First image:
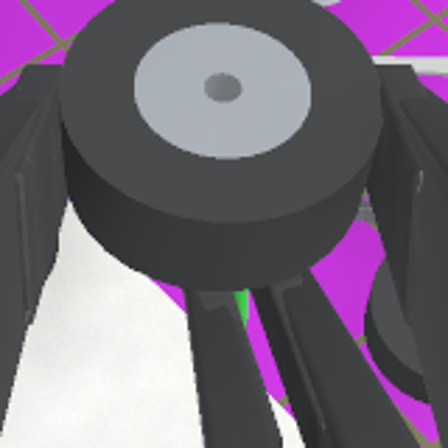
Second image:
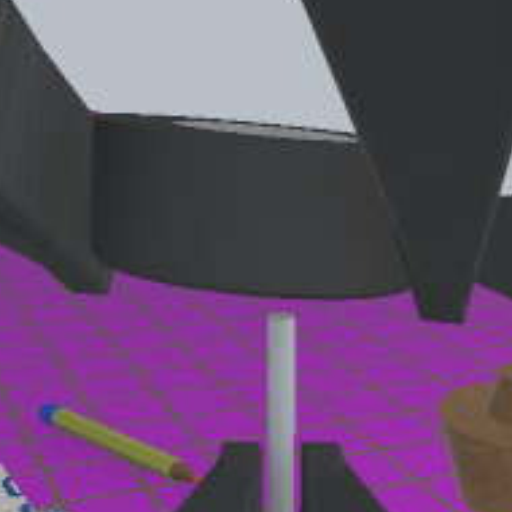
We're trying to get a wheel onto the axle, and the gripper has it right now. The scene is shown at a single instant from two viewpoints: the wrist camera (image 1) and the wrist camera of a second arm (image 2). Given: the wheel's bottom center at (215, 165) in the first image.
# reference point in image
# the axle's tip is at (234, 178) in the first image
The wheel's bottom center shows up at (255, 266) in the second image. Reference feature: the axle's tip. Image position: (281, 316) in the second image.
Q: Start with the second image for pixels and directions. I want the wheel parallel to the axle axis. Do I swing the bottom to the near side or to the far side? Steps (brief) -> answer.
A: Bottom at (255, 266)
10 mm back along its center line: (261, 192)
If it were straight, that would be at (254, 192)
The difference has a component of 1.0 px to the far side
At about 1.35 px/mm, that's 1.0 / 1.35 = 0.7 mm
Its rear end leans asin(0.7 / 10) = 4° that way, so its bottom points to the near side
Answer: far side
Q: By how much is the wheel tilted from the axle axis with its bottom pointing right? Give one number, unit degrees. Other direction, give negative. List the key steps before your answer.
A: Bottom at (255, 266)
10 mm back along its center line: (261, 192)
If it were straight, that would be at (254, 192)
The difference has a component of 6.8 px right
At about 7.41 px/mm, that's 6.8 / 7.41 = 0.9 mm
Its rear end leans asin(0.9 / 10) = 5° that way, so its bottom points left
Answer: -5
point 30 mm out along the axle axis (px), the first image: (237, 65)
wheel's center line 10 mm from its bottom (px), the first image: (219, 123)
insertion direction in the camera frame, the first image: [-0.01, 0.54, 0.84]
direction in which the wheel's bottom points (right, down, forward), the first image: [-0.07, 0.62, 0.78]
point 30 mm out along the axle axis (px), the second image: (281, 91)
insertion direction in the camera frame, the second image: [0.00, 0.89, 0.45]
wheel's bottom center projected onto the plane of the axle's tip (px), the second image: (256, 318)
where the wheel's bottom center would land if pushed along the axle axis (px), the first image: (215, 189)
